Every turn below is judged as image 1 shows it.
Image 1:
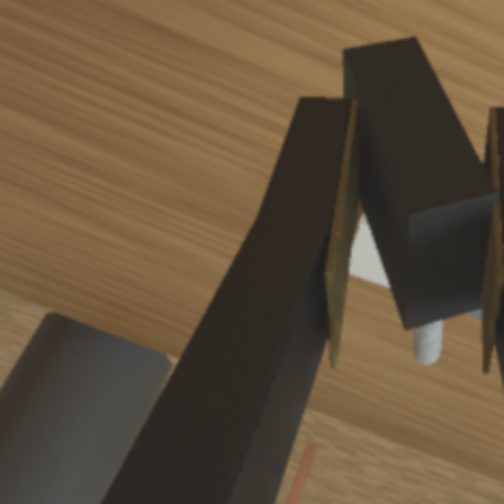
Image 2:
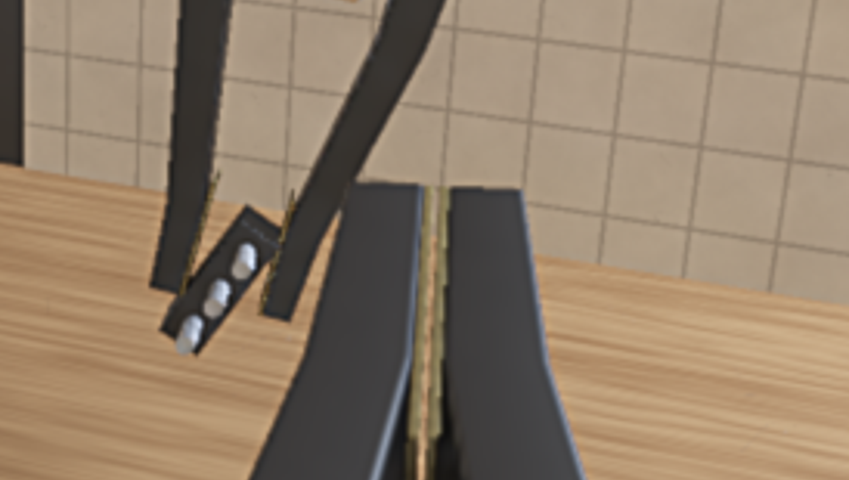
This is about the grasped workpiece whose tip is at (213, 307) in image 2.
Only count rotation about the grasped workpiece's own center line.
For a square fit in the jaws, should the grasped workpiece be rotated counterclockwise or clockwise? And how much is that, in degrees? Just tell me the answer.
21 degrees clockwise
